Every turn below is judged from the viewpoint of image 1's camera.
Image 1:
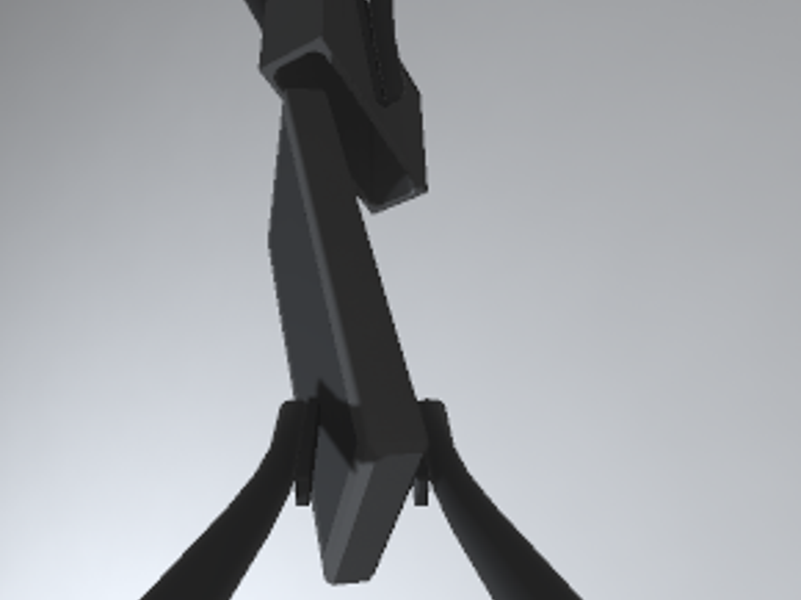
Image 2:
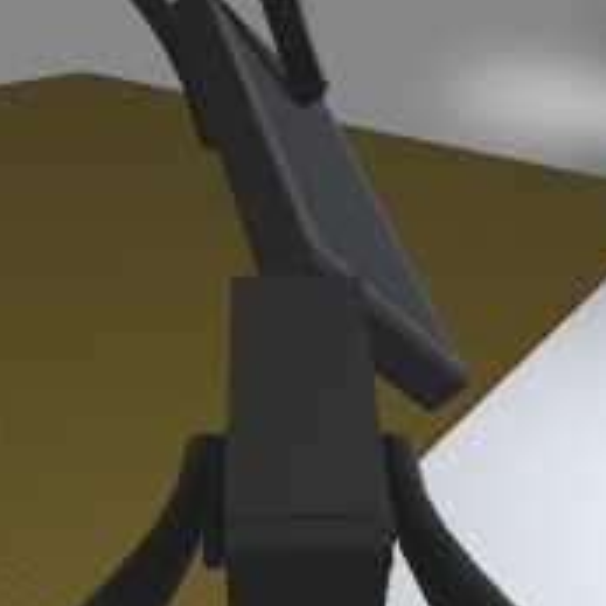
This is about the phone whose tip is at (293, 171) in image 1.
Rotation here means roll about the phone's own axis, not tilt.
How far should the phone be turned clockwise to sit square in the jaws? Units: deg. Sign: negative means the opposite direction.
-11
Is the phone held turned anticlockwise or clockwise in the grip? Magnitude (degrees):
clockwise, 11°
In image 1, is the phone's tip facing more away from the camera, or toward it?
away
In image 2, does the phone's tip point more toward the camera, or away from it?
toward
